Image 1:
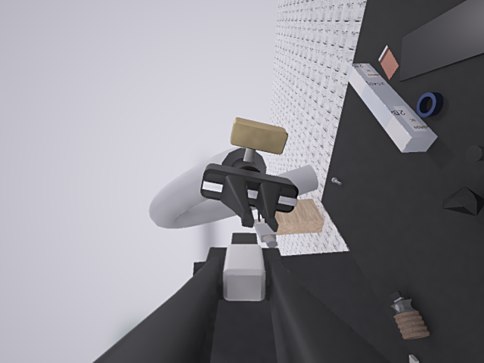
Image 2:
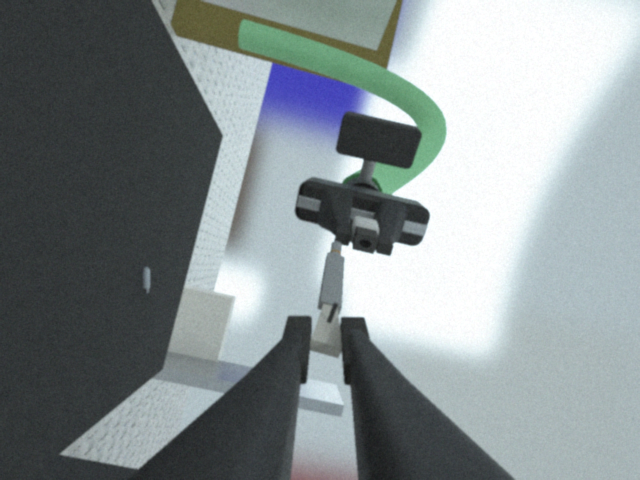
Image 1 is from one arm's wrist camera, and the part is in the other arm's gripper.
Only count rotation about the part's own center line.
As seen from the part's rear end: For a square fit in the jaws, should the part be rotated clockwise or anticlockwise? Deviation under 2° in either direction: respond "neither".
anticlockwise

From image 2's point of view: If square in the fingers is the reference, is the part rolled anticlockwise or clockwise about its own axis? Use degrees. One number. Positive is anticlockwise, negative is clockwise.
-15

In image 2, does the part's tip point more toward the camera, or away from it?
away
